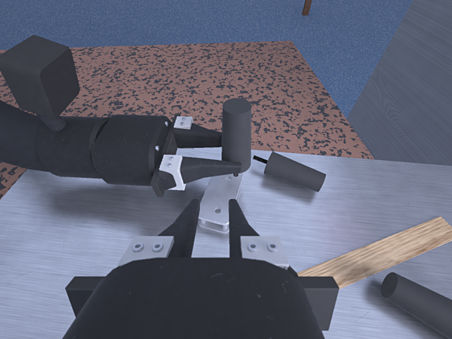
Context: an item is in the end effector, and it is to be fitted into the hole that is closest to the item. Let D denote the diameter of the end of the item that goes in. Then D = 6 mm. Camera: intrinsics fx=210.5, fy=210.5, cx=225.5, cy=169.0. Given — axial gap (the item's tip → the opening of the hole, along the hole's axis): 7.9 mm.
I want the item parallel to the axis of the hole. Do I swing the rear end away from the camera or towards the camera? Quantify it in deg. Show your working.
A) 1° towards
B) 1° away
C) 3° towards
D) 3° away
If it were straight, the item would be seen about 37° from end-on
It's seen about 40° from end-on
Its rear end leans 40 - 37 = 3° away from the camera, so its tip points towards the camera
=> C
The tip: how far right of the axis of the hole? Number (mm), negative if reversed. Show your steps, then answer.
Tip at (235, 175), hole at (228, 178)
Gap along the axis ≈ 7.9 mm
Pushed straight in, it lands at (235, 179)
Its miss has a component of 7.2 px right
Scale that way ≈ 0.85 px/mm
Offset = 7.2 / 0.85 = 8.5 mm
=> 8.5
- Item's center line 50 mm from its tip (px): (236, 141)
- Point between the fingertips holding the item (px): (242, 154)
